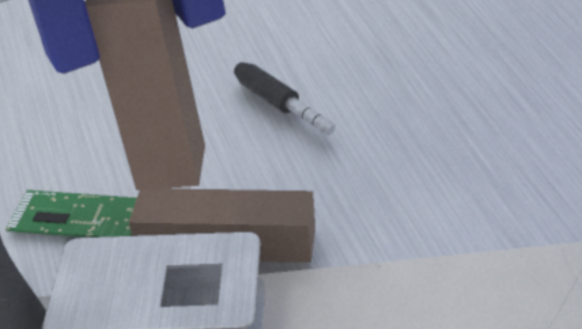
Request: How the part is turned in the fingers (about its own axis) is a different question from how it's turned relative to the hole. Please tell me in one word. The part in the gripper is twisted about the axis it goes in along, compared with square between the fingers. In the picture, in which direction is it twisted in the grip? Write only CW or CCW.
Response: CW
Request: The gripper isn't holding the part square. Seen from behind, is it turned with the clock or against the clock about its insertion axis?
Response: It's turned with the clock.
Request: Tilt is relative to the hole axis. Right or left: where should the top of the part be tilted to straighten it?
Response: right
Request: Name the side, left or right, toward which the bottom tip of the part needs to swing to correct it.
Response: left
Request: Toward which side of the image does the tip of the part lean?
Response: Right
